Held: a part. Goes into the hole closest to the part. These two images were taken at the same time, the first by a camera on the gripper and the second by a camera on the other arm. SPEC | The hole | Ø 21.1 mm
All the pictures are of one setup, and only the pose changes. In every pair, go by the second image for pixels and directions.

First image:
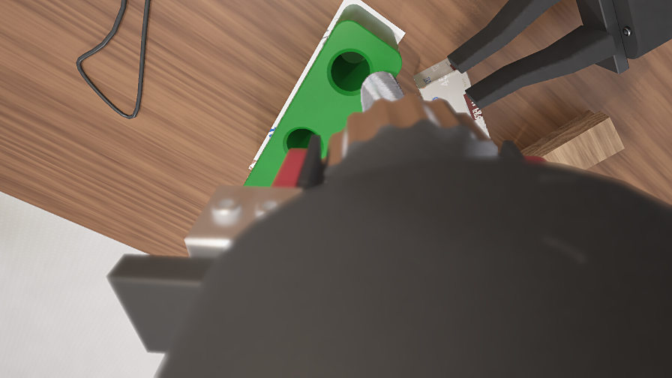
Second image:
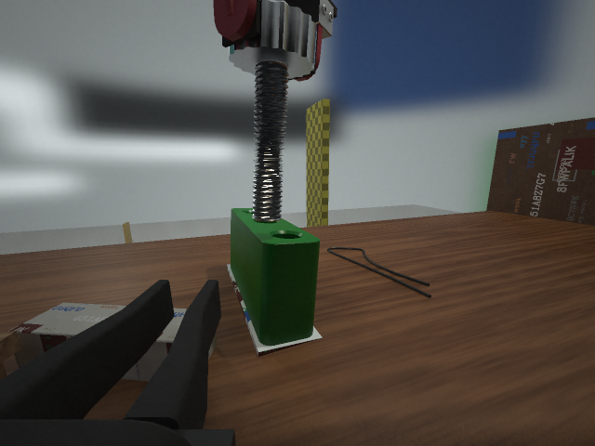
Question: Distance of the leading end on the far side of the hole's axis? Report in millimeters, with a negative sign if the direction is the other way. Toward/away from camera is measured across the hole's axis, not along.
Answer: -9.0

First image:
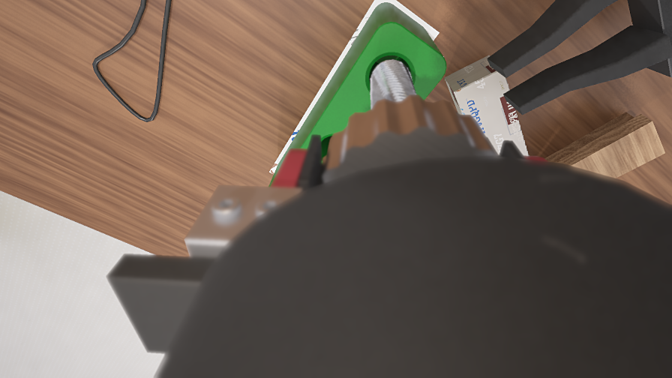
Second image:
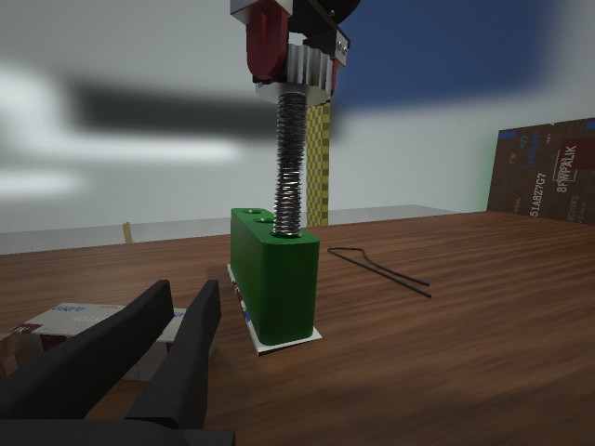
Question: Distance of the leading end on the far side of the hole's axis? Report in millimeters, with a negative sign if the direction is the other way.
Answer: 0.0

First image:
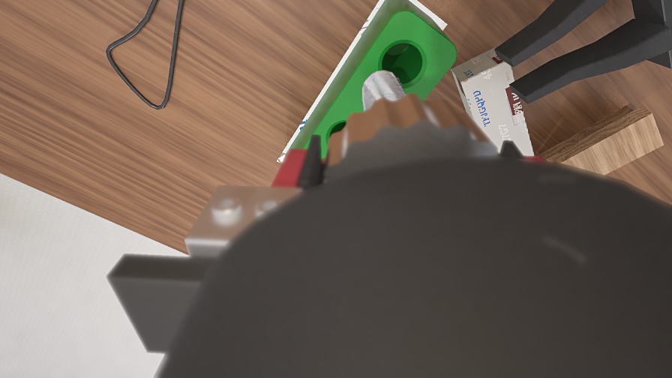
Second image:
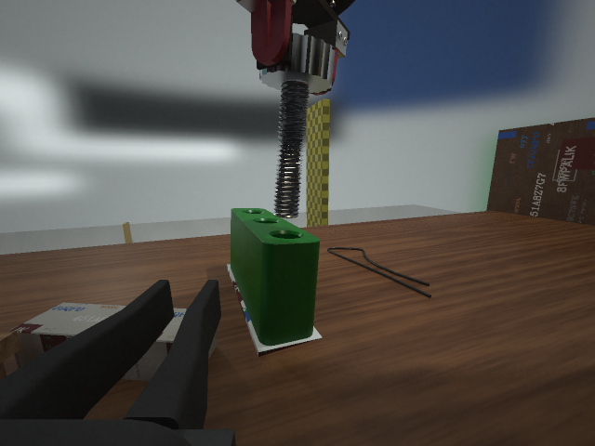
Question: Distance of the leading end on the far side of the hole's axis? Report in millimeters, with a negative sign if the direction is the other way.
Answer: 13.7

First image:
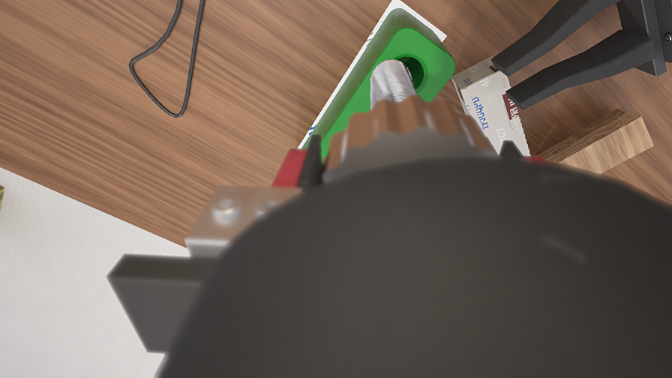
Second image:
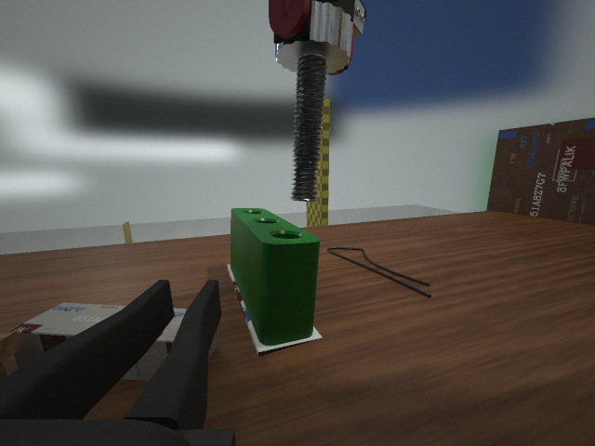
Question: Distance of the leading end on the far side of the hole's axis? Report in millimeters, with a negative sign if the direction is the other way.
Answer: 4.6
